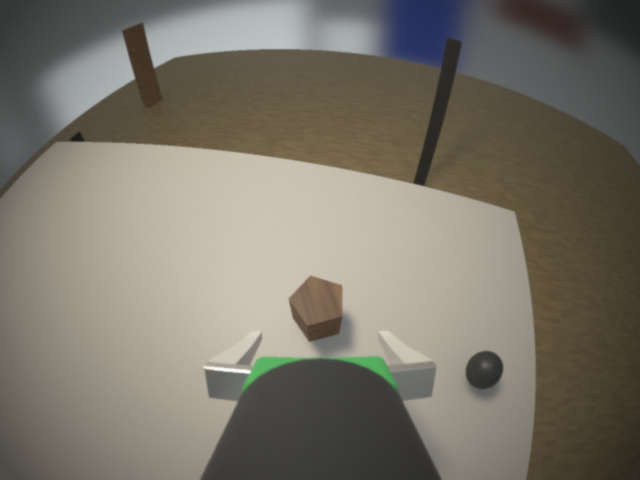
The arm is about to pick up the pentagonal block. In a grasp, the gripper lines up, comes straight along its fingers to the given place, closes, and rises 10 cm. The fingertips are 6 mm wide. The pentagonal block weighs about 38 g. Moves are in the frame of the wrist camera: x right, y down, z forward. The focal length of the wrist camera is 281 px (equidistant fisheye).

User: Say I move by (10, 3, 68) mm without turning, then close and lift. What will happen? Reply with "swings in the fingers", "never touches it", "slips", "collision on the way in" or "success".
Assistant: success

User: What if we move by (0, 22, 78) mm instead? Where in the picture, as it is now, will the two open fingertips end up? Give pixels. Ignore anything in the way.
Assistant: (279, 329) and (360, 329)

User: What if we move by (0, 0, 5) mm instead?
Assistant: (263, 332) and (376, 332)

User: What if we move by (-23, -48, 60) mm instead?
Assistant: (248, 255) and (336, 255)

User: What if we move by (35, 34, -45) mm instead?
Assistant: (317, 422) and (450, 410)

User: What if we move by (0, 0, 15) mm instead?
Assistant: (266, 327) and (373, 327)

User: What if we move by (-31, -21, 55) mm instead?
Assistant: (237, 287) and (326, 288)

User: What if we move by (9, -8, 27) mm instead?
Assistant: (281, 313) and (383, 312)
